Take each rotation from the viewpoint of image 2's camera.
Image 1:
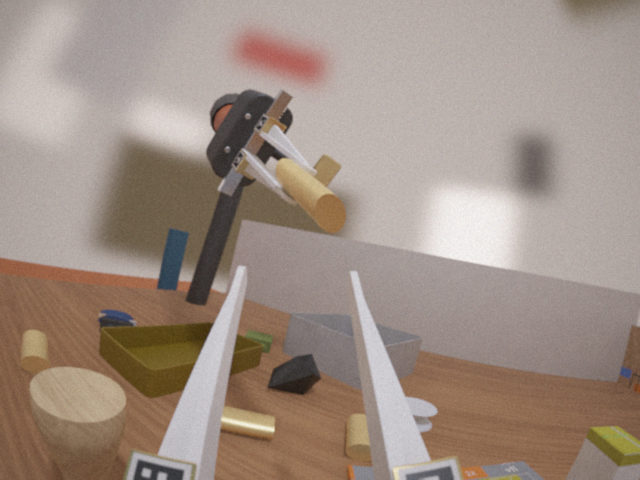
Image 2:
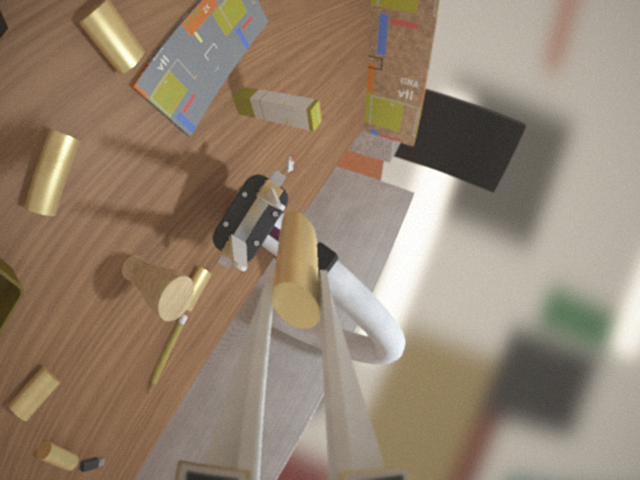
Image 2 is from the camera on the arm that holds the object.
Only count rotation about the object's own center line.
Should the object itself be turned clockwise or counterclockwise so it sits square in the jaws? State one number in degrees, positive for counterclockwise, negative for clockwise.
-26.3
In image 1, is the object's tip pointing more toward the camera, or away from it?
toward
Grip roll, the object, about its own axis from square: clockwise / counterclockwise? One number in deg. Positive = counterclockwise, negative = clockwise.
26.3
